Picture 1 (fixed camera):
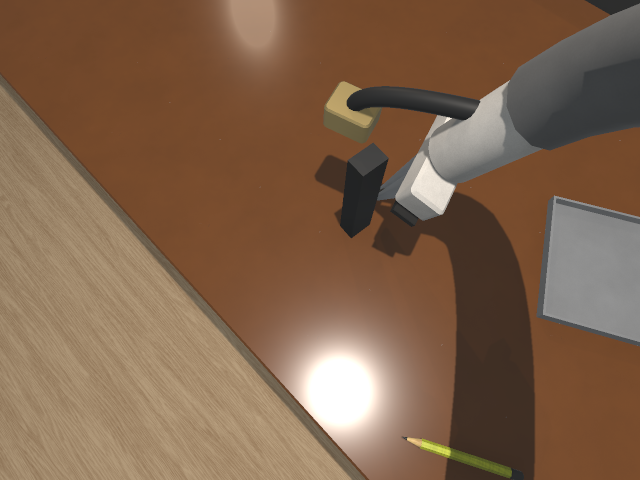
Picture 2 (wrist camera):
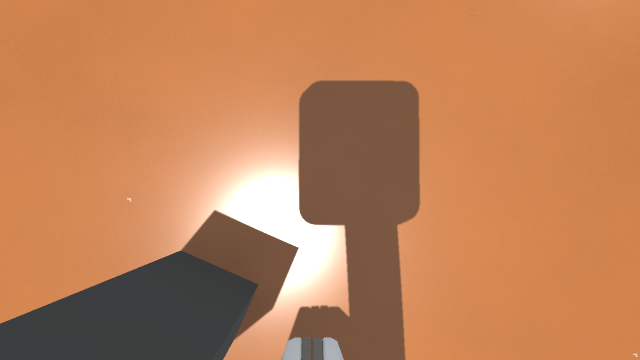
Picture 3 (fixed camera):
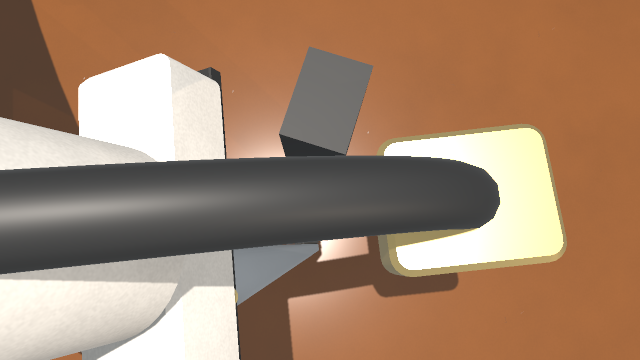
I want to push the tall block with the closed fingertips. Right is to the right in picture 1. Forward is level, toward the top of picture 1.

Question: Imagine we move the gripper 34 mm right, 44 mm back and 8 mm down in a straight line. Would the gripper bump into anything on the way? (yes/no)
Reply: yes
